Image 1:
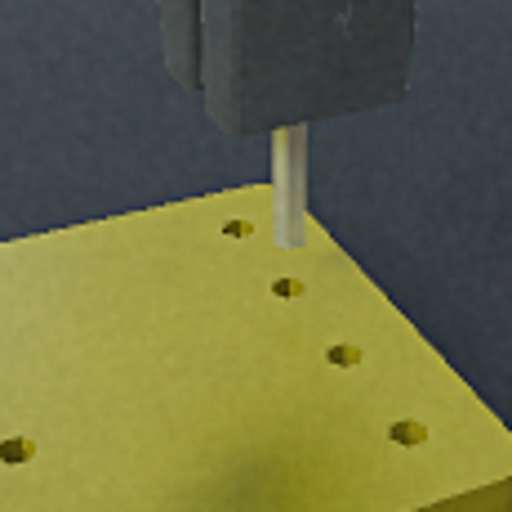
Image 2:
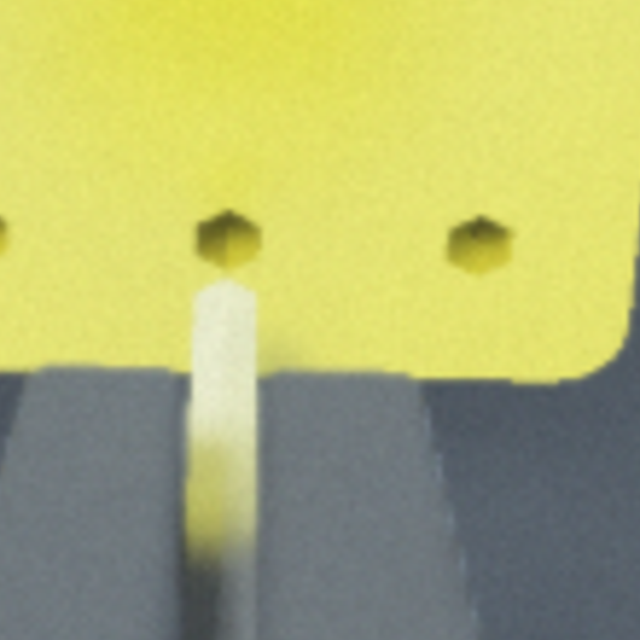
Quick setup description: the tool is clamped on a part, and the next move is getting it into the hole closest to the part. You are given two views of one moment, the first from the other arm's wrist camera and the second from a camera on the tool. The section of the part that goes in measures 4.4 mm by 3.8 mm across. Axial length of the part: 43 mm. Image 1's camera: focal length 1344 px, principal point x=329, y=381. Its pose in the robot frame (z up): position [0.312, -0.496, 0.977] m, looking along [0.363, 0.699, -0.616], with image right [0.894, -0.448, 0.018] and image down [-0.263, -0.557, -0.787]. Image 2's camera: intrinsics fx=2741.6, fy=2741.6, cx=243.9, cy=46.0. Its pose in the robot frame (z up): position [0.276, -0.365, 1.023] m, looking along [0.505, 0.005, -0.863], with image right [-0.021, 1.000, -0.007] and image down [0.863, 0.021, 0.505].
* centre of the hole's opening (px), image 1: x=288, y=287
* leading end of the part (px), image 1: x=289, y=242
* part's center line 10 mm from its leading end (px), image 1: x=289, y=171
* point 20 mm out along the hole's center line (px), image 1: x=288, y=147
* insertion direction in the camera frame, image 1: [-0.02, 0.79, 0.62]
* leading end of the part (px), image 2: x=225, y=306
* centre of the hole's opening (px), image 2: x=227, y=241
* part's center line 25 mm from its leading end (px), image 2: x=219, y=582
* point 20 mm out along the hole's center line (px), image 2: x=223, y=440
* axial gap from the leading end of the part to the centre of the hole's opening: 6.7 mm
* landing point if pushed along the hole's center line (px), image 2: x=227, y=243
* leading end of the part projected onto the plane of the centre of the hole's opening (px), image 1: x=289, y=287

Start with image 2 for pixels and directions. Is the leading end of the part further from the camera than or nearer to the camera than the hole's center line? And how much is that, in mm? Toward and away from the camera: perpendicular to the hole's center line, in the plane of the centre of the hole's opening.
further, 0.2 mm
